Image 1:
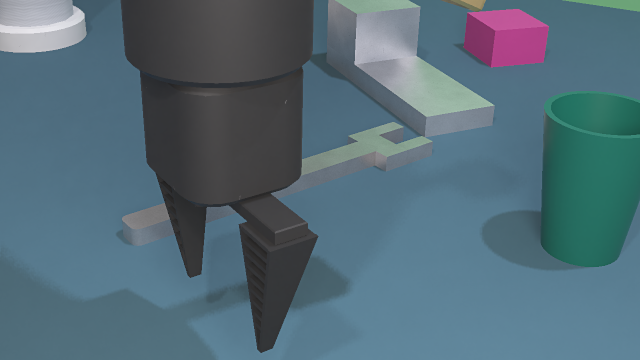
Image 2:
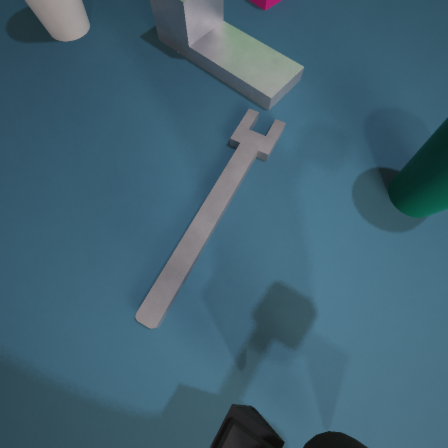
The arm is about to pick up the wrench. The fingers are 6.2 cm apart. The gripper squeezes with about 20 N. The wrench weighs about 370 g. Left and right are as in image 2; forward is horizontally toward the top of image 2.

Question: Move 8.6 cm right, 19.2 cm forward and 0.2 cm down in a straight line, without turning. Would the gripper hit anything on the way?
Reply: Yes.
